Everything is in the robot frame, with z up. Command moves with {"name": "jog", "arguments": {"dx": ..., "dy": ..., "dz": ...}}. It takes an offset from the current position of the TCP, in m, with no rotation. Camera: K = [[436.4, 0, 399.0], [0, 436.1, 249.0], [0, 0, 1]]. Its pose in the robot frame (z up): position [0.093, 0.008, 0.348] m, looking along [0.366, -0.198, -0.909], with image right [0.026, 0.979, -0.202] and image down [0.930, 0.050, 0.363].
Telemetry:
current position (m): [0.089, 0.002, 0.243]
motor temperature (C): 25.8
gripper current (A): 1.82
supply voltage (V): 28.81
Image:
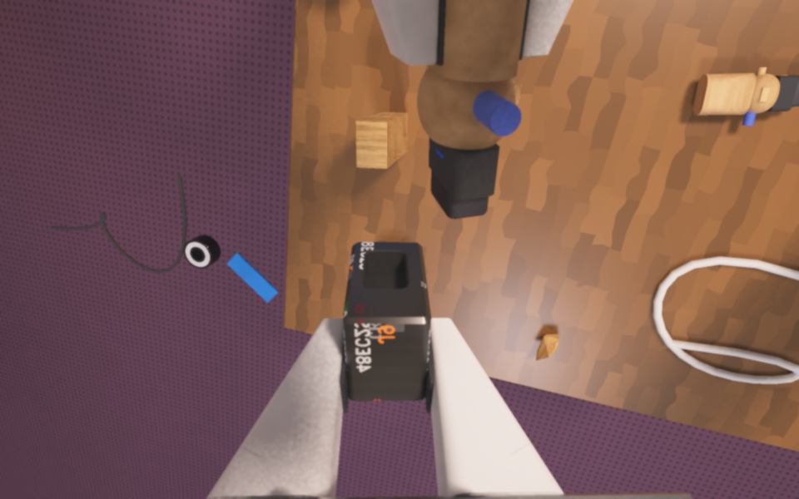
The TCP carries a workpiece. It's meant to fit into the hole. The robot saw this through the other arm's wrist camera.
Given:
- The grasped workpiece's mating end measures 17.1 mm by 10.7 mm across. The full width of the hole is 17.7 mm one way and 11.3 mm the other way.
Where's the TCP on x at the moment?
0.089
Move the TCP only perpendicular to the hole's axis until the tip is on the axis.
{"name": "jog", "arguments": {"dx": 0.001, "dy": -0.017, "dz": 0.012}}
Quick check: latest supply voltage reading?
28.81 V
